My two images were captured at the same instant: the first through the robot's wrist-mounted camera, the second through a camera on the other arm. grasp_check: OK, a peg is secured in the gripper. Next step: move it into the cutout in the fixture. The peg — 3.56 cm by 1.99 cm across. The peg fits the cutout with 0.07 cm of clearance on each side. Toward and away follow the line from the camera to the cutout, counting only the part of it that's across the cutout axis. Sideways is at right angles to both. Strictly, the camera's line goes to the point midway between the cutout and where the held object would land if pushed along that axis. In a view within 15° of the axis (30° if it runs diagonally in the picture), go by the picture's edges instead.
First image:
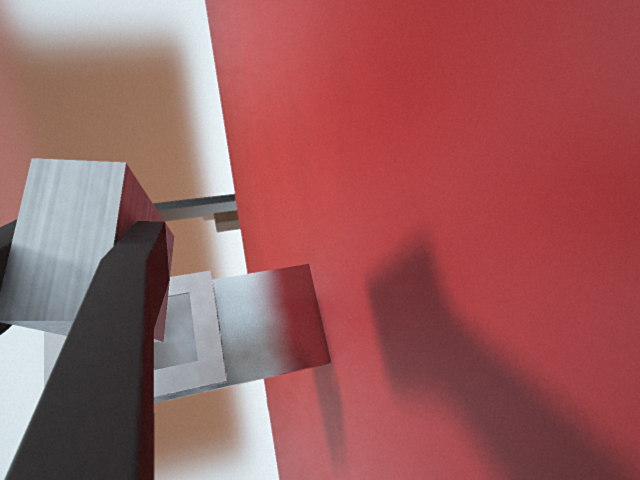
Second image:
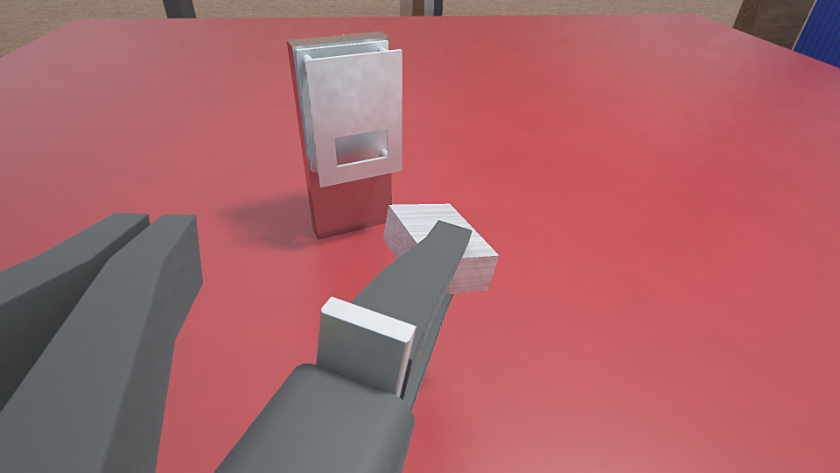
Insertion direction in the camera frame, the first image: [-0.17, 0.36, 0.92]
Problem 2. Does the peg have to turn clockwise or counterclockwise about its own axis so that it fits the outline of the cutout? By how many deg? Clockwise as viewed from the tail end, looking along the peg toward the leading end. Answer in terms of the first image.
Counterclockwise, 11.7 degrees
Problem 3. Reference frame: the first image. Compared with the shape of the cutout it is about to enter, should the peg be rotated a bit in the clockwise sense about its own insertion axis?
No
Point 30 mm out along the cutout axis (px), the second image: (378, 168)
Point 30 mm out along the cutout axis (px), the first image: (162, 318)
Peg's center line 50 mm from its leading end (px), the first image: (68, 237)
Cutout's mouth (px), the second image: (362, 148)
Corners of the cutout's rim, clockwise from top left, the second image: (334, 137), (387, 128), (388, 157), (337, 167)
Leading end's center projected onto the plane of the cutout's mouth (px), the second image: (361, 151)
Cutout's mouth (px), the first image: (172, 329)
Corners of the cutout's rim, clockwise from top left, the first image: (148, 299), (189, 292), (197, 360), (154, 370)
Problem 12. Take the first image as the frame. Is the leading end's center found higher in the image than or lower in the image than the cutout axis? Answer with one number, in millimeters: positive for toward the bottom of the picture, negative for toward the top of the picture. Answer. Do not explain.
0
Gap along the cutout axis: 88 mm
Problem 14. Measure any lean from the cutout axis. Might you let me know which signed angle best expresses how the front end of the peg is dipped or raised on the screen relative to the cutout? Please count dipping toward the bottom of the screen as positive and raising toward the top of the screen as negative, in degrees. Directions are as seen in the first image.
-3.0°
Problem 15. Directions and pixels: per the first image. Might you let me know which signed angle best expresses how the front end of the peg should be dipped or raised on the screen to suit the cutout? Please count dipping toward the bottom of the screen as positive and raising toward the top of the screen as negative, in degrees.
+3.0°
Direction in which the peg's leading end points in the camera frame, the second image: [-0.38, -0.51, 0.77]
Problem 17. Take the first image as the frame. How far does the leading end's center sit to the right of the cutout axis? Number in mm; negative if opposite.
3
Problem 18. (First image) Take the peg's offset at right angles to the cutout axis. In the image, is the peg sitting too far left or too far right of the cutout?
Right
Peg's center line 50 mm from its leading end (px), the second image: (458, 274)
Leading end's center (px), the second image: (416, 220)
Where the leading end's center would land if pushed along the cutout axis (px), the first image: (177, 330)
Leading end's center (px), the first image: (137, 286)
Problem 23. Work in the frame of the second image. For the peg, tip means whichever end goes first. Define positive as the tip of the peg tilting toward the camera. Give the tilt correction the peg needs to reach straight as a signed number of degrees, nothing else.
4.1
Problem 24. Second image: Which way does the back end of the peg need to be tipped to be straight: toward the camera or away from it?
The back end needs to be tipped away from the camera.
